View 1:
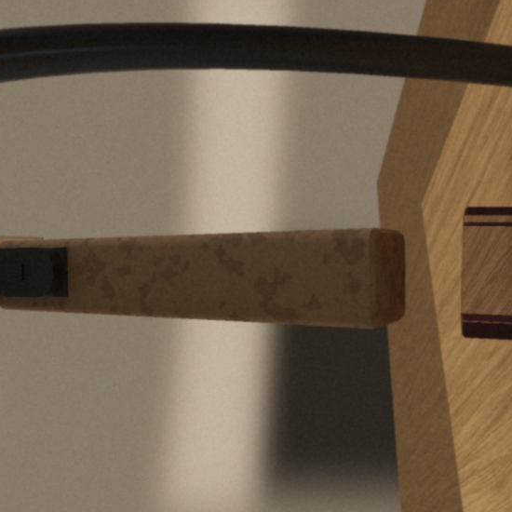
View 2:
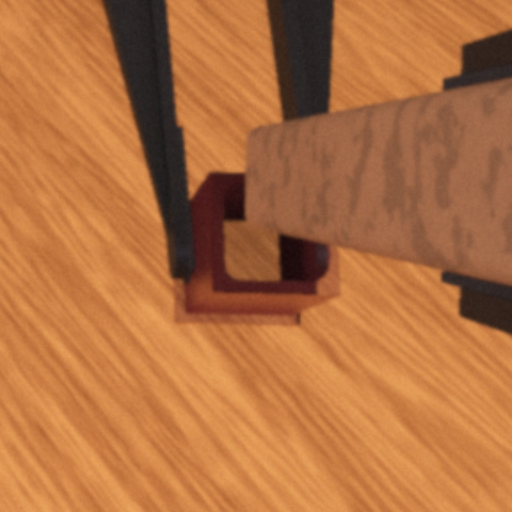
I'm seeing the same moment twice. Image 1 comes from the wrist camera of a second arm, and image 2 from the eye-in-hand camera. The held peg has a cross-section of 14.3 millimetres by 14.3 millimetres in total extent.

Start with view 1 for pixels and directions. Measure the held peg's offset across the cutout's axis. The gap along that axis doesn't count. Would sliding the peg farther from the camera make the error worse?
No
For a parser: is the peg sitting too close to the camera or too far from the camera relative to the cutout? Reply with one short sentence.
It is too close to the camera.
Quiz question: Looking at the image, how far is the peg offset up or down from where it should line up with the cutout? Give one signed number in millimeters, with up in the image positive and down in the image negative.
-1 mm
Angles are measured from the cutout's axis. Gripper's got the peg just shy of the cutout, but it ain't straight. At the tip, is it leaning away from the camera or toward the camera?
Toward
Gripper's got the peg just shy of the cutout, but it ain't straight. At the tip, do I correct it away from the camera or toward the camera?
Away
